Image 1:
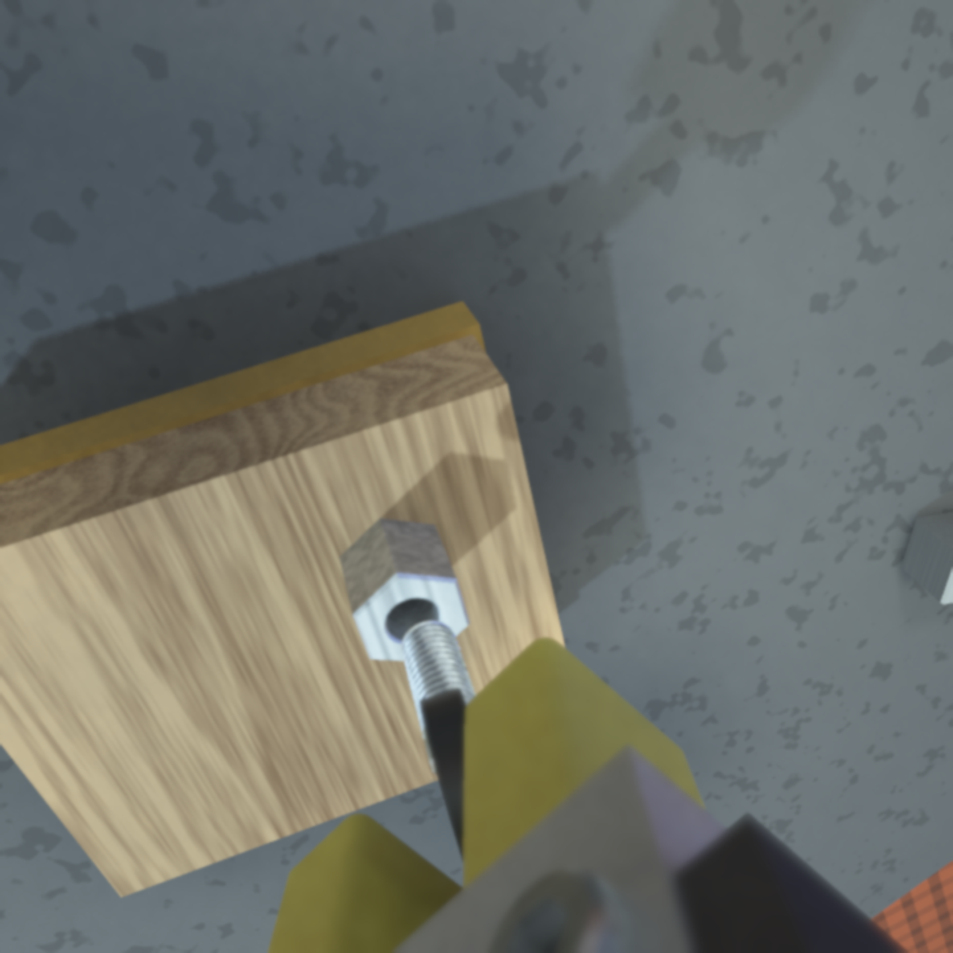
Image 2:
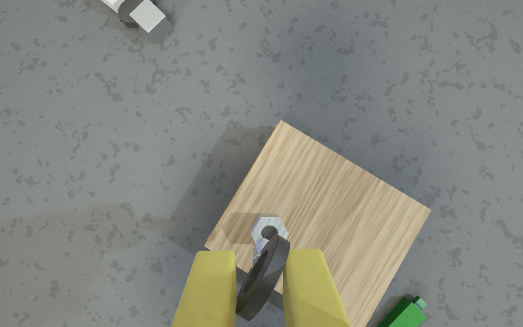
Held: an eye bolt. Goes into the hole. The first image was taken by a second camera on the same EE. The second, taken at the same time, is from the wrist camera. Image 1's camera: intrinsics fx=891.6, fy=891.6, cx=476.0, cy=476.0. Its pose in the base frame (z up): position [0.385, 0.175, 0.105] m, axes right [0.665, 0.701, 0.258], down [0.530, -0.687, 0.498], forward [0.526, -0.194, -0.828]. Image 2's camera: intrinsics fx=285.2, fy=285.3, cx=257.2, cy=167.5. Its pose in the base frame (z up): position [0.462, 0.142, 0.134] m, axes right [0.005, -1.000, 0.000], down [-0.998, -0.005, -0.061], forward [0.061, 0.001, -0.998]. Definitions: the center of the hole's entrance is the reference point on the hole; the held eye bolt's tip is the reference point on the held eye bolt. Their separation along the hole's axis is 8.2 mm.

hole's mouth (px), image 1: (413,621)
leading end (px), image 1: (428,642)
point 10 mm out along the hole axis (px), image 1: (432,680)
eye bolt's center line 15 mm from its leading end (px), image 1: (456,738)
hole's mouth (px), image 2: (269,234)
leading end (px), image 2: (262,246)
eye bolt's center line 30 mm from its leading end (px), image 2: (261,283)
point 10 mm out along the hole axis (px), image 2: (270,239)
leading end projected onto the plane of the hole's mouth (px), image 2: (262,241)
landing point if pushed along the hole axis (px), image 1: (413,595)
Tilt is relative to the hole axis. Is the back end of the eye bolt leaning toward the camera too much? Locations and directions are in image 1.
Yes
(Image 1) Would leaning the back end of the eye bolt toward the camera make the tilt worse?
Yes
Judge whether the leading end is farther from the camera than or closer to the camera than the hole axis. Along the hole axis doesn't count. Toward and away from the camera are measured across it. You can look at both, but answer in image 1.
closer
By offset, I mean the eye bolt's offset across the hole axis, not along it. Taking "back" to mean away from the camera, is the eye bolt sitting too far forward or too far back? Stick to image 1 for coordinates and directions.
too far forward
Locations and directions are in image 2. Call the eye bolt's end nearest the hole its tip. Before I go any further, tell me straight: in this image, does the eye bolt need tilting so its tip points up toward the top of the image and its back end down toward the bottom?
No
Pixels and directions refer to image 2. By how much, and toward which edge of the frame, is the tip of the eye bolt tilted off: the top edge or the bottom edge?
5° toward the top edge
